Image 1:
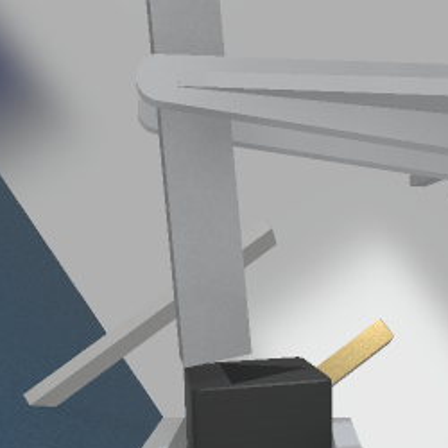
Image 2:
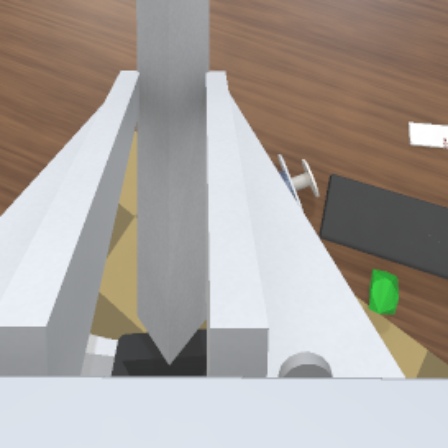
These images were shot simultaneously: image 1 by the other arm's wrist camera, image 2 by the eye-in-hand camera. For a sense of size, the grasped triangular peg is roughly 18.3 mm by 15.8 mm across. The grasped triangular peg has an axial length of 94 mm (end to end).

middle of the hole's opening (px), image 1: [253, 371]
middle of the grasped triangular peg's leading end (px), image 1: [205, 359]
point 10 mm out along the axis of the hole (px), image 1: [252, 327]
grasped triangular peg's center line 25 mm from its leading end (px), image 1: [195, 248]
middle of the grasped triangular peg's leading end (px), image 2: [171, 331]
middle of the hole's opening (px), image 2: [166, 381]
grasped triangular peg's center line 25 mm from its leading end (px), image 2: [171, 231]
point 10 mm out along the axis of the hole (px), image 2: [163, 340]
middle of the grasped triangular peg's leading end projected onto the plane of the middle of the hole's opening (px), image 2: [172, 343]
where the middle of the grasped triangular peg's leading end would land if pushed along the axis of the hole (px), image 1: [206, 373]

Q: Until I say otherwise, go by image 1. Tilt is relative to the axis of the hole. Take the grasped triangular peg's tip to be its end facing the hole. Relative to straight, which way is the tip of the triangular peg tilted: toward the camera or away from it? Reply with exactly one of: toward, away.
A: toward

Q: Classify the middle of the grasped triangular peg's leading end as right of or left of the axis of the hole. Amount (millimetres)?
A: 11 mm left

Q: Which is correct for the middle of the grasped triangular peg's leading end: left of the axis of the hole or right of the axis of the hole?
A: left

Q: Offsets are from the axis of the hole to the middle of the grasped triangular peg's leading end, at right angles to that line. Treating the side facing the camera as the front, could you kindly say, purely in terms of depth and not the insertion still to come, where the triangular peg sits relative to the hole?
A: In front of it

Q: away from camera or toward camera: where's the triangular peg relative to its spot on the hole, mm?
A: toward camera, 1 mm

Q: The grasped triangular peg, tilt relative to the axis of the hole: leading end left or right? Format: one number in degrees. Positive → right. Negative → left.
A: +4

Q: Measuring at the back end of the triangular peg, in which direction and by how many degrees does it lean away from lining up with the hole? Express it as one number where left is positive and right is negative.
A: +4°

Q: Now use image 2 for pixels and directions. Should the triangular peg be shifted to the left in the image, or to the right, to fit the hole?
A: It should be shifted to the left.

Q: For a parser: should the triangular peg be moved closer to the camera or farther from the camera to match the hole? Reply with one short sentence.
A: It should be moved closer to the camera.

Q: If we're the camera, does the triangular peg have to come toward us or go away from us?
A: toward us
